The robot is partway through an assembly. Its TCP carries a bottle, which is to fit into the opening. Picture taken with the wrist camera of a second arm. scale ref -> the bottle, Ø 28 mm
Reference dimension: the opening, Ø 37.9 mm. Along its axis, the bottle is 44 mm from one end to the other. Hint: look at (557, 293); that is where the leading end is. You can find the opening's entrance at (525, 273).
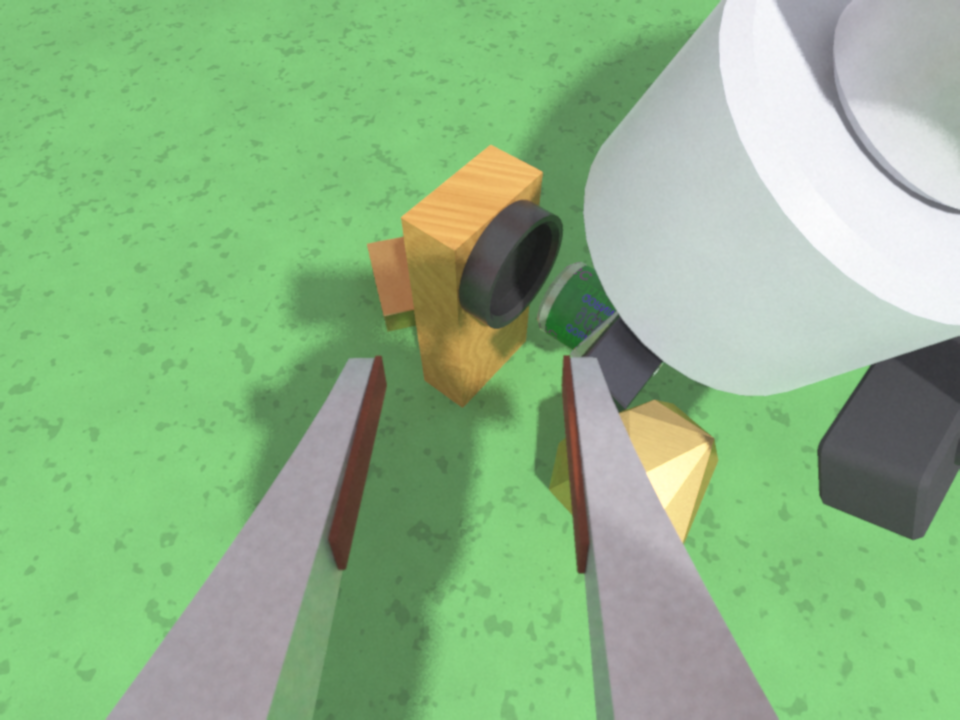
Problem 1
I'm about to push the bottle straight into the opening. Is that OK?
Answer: Yes. It's lined up and straight, so slide it straight in.
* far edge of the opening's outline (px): (540, 282)
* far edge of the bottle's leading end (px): (565, 298)
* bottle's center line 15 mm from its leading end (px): (592, 314)
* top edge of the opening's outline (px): (552, 228)
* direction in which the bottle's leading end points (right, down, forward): [-0.78, -0.53, 0.34]
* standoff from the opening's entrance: 14 mm
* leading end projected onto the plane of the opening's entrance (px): (526, 275)
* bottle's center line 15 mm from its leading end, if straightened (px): (592, 314)
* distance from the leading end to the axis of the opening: 2 mm
